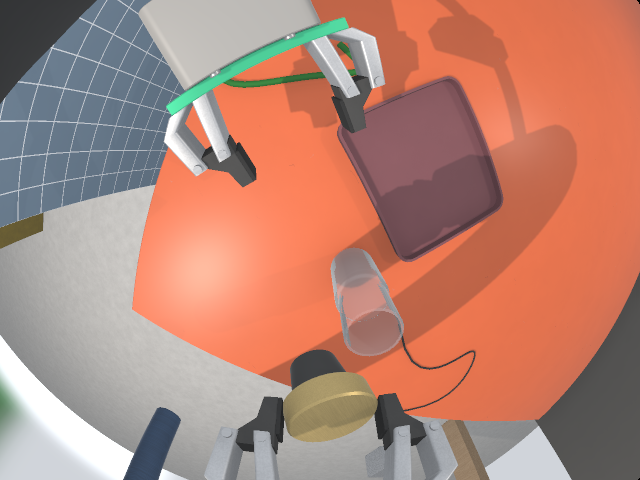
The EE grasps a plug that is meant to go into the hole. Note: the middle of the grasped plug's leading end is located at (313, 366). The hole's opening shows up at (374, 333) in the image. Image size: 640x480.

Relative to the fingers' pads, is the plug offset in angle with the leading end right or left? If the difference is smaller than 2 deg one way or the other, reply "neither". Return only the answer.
Left
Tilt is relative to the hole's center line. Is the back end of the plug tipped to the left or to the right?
right
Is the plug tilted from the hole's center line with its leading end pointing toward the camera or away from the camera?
Toward
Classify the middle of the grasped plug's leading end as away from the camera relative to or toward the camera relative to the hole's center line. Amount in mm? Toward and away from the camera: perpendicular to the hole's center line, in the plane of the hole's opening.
Away, 8.4 mm
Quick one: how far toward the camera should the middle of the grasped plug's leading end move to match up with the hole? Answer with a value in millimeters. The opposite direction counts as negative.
8.4
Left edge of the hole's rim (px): (346, 338)
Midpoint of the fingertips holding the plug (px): (330, 404)
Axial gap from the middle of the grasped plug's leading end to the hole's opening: 11.1 mm
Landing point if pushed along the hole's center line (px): (313, 353)
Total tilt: 15 deg
